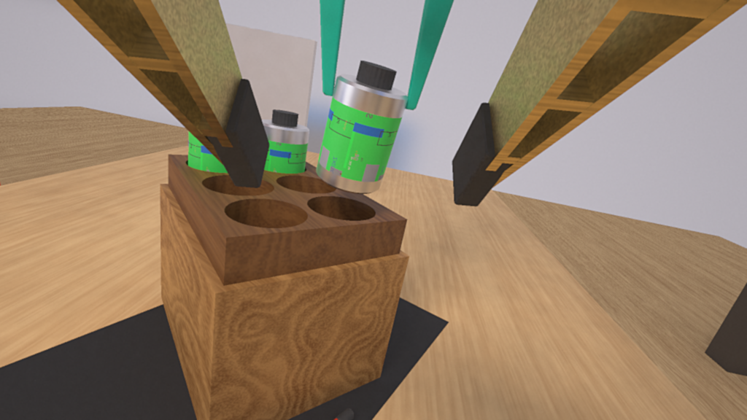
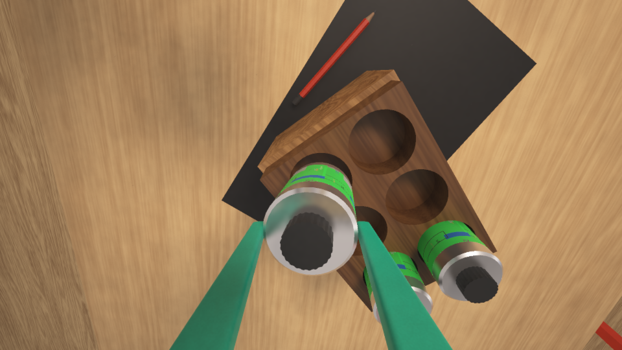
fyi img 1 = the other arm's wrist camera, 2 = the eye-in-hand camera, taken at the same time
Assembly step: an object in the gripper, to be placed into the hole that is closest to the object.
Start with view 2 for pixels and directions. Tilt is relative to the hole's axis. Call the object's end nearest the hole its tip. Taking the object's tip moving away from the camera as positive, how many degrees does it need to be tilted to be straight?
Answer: -8°
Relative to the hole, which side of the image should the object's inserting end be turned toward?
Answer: Left
